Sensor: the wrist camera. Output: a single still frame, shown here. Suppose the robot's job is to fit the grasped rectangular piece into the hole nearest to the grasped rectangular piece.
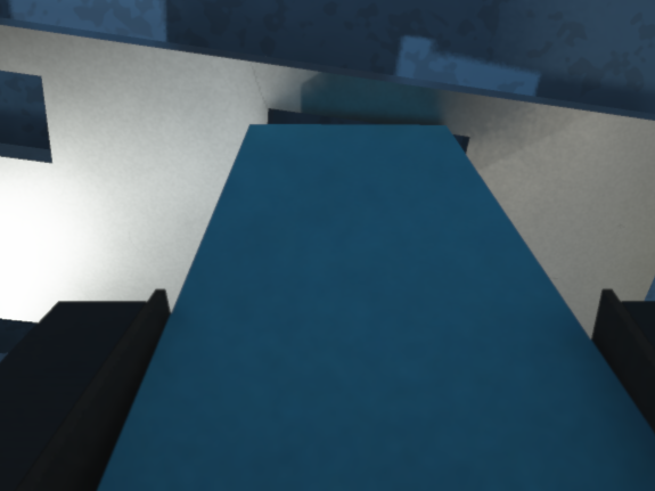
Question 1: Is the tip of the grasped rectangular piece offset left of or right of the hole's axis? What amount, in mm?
3.0 mm left
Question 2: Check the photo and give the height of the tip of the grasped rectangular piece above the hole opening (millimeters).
3.5
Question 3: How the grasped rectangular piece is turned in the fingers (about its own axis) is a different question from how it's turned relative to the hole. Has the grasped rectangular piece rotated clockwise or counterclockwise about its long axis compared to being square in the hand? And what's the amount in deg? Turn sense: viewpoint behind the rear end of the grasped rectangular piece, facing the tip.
2.8° clockwise
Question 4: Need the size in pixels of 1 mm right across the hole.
4.8
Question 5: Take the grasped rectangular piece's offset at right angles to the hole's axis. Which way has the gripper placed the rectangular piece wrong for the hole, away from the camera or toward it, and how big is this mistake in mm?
Toward the camera, 1.9 mm.
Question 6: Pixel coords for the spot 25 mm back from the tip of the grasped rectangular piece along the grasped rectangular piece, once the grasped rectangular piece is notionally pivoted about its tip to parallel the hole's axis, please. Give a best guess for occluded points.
[338, 227]
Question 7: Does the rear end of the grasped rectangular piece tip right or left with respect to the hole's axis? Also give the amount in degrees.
6.8° right
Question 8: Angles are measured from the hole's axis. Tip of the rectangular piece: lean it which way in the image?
Right
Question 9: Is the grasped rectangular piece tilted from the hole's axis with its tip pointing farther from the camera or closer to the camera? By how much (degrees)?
0.6° closer
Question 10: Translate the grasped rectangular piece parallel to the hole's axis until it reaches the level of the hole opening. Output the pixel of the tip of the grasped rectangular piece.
[350, 154]
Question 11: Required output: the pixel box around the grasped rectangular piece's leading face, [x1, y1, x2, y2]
[249, 124, 446, 196]
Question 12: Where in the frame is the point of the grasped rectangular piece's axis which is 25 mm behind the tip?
[357, 230]
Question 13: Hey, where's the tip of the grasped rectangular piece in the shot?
[349, 161]
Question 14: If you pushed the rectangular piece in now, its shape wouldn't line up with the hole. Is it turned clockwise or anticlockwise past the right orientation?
It's turned anticlockwise past it.
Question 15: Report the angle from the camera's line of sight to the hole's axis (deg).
24.1
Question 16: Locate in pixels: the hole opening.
[364, 164]
